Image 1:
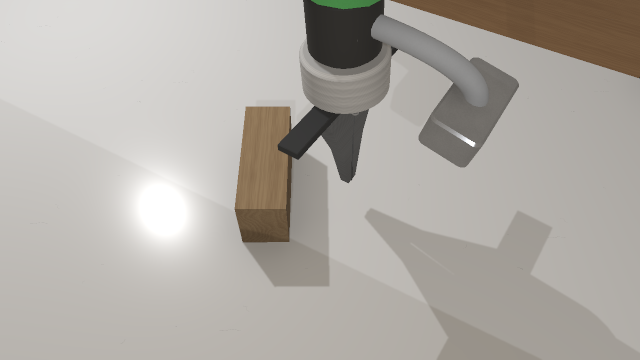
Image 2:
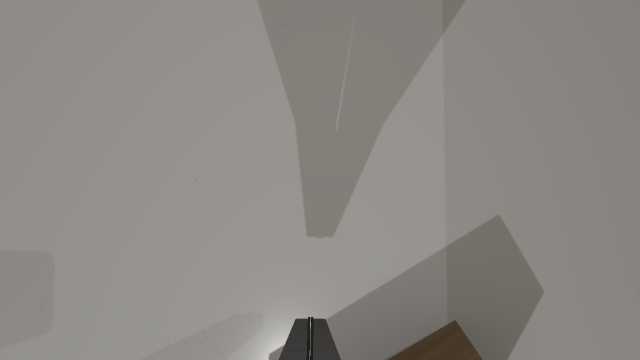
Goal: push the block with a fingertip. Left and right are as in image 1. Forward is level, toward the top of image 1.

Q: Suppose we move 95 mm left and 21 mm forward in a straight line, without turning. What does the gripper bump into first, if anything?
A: The block
